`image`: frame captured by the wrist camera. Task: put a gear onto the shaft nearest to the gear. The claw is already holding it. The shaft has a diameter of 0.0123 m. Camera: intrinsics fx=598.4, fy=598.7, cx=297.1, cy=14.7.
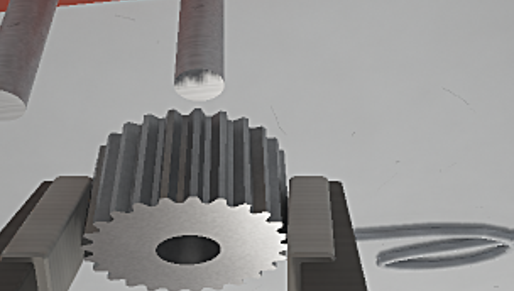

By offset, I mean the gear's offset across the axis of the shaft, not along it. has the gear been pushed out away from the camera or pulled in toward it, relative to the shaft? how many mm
pushed out away from the camera, 3 mm
